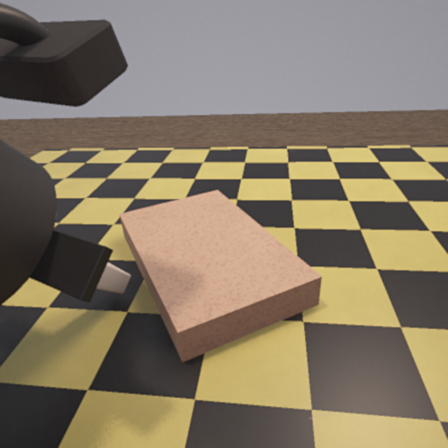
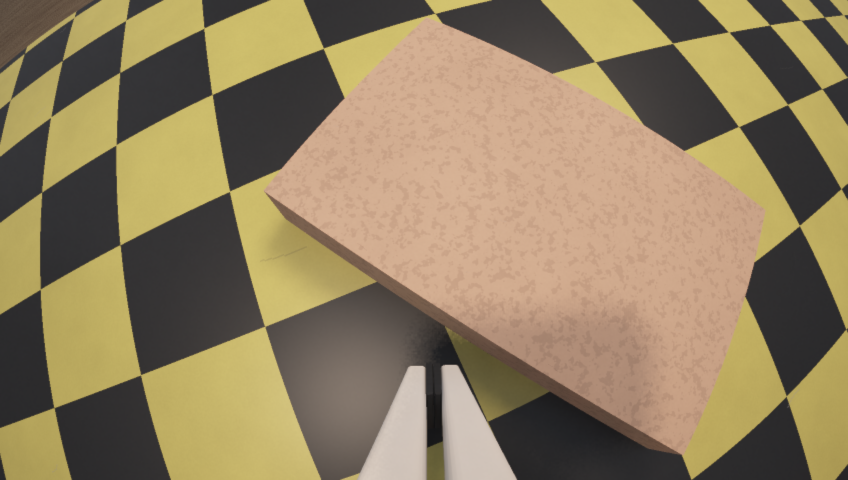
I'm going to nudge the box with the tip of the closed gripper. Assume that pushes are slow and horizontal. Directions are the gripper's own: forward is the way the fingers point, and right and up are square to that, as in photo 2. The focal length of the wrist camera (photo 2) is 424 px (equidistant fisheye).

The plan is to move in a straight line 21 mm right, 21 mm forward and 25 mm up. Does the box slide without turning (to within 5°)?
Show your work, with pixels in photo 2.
The push goes from (433, 381) to (495, 277).
In photo 2, it goes mostly up.
The center of mass is at (540, 211).
The push's line passes through the center of mass.
Pushing up, through the center of mass, slides it with almost no turn.
Answer: Yes.

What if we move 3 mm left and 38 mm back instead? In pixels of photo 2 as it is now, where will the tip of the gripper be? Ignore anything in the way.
(425, 476)

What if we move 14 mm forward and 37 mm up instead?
(430, 253)

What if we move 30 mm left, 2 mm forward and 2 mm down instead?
(341, 381)

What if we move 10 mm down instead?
(434, 405)
